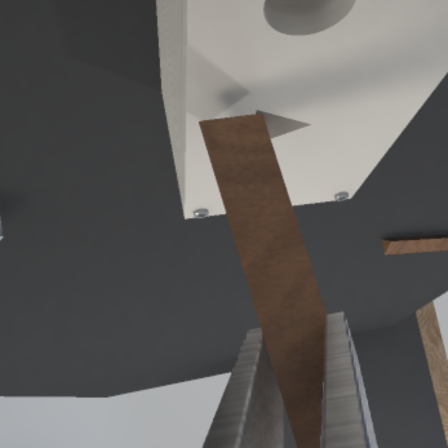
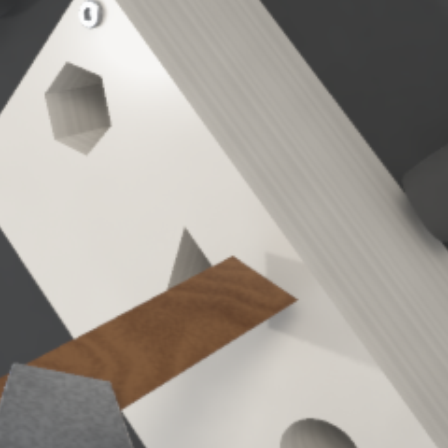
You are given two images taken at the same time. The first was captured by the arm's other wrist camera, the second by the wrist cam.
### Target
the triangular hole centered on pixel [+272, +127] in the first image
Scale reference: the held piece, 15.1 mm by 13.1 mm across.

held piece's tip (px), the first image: (227, 126)
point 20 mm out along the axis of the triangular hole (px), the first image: (287, 200)
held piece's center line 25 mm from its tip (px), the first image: (258, 226)
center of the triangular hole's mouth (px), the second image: (194, 277)
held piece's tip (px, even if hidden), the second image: (258, 294)
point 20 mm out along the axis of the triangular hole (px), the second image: (133, 307)
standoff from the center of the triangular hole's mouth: 4.5 mm
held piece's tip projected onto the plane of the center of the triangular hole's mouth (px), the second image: (270, 287)
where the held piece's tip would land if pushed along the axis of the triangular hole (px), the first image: (223, 108)
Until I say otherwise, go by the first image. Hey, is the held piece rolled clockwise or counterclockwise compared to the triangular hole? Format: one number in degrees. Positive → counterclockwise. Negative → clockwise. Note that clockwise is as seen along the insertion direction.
24
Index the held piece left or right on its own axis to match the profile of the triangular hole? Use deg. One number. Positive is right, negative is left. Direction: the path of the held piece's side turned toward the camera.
24
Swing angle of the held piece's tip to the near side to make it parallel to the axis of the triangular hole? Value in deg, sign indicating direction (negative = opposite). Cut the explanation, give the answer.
-1
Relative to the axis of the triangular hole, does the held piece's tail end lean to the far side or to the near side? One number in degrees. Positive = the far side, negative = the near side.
1
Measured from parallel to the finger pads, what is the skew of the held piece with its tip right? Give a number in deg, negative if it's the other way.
-8
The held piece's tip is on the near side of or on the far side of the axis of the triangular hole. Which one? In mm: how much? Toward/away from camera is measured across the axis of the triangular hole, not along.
13.6 mm to the near side
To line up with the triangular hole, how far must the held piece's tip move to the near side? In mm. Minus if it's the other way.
-13.6
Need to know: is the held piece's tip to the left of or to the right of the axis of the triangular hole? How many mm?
10.6 mm left
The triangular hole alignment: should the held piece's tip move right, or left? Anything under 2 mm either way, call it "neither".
right
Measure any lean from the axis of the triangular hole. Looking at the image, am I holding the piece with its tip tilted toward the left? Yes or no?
Yes
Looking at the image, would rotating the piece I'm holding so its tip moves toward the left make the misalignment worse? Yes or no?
Yes
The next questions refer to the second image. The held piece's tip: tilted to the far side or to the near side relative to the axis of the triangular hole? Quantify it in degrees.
6° to the near side
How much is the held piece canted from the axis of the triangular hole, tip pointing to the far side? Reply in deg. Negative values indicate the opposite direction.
-6
